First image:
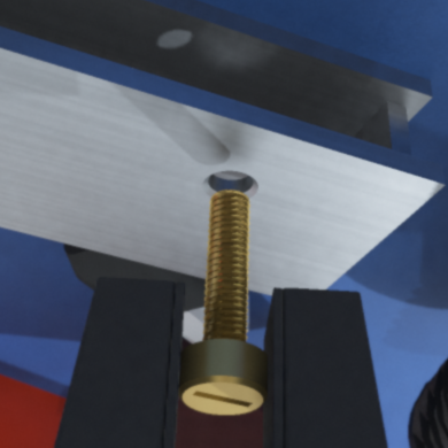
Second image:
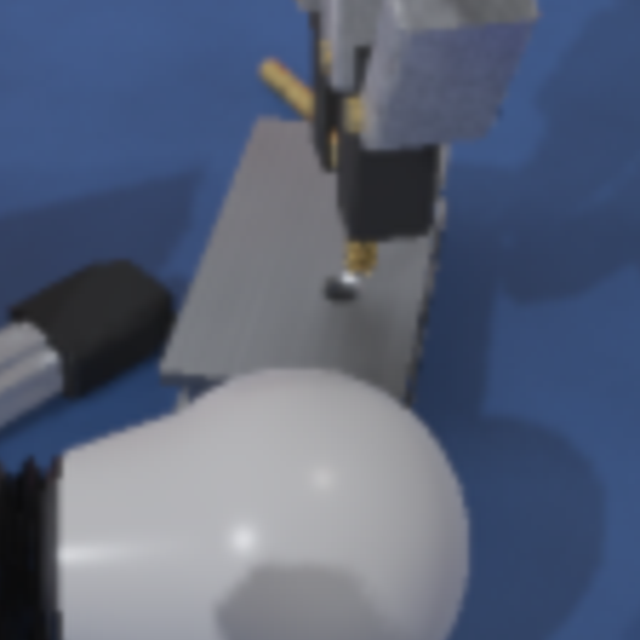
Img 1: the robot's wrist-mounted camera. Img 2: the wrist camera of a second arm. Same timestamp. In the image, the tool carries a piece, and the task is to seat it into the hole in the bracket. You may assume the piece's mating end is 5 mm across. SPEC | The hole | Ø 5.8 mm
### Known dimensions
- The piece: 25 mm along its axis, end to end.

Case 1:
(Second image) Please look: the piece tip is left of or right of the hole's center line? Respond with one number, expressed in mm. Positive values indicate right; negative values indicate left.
2.9

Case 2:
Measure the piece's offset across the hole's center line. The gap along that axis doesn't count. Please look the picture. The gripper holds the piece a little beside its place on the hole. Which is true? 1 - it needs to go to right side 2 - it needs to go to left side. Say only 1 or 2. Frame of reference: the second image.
2

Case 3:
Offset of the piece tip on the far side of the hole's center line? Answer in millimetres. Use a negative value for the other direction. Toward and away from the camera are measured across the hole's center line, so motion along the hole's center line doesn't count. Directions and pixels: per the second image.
0.8

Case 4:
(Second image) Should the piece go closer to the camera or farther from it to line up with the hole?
Closer

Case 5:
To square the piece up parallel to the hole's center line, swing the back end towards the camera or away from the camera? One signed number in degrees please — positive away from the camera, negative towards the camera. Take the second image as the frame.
0

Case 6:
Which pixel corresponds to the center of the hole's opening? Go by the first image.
[230, 186]

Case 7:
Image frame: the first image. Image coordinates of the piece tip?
[230, 199]

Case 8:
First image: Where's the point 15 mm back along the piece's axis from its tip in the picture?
[225, 314]

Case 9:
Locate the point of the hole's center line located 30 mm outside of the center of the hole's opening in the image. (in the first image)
[221, 425]

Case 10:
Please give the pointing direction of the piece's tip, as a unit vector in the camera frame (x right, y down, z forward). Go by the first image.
[0.03, -0.73, 0.68]

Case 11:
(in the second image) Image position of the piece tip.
[360, 266]

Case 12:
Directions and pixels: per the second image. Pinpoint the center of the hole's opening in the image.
[341, 288]

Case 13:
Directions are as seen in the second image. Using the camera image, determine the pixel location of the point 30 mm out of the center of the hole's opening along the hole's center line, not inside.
[344, 127]

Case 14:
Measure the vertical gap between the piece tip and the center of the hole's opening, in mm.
3.9

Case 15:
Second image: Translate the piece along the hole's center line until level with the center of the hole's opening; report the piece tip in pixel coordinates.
[359, 285]

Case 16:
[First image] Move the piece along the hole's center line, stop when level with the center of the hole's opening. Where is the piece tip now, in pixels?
[231, 173]
